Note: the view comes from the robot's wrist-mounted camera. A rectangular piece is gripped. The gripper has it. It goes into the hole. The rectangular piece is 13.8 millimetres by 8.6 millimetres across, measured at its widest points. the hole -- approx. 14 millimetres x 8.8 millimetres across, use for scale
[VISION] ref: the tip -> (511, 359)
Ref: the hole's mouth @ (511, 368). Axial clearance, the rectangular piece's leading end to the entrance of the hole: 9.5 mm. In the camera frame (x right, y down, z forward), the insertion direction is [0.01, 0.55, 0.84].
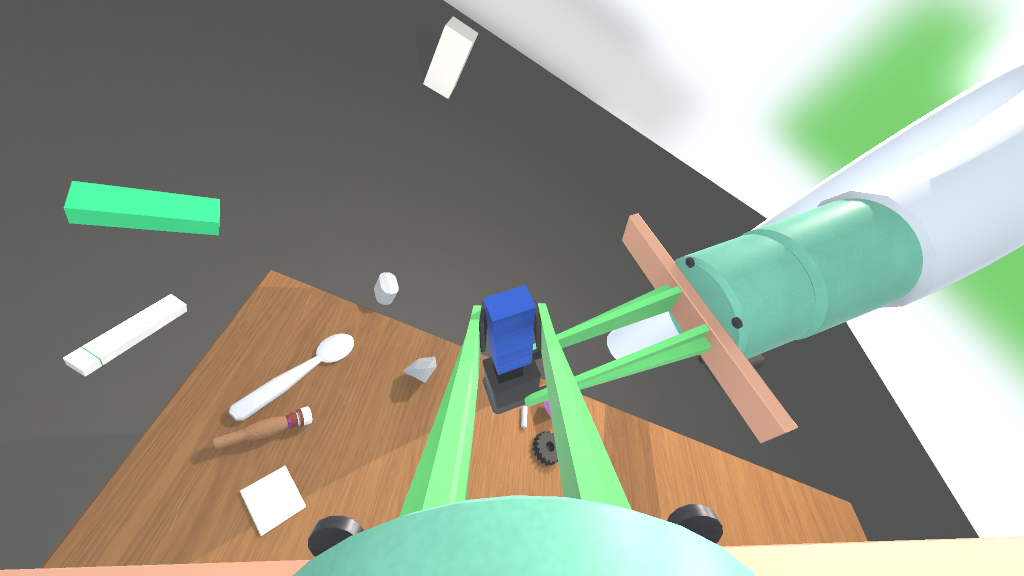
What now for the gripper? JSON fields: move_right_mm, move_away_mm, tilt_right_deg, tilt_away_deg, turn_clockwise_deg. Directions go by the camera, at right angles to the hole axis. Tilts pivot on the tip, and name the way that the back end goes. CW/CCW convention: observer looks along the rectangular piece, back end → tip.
{"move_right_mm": 0.0, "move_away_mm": 0.0, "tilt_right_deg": 0, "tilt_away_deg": 0, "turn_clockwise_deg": 0}

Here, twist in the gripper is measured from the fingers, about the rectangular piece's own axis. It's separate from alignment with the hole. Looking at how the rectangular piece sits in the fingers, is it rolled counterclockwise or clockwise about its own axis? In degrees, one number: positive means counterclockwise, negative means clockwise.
19
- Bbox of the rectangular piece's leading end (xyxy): [491, 344, 531, 375]
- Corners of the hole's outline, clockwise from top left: (491, 364), (523, 353), (531, 372), (499, 384)
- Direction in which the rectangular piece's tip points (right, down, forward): [0.01, 0.54, 0.84]
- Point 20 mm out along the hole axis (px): (510, 348)
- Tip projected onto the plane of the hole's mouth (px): (511, 368)
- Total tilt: 0°
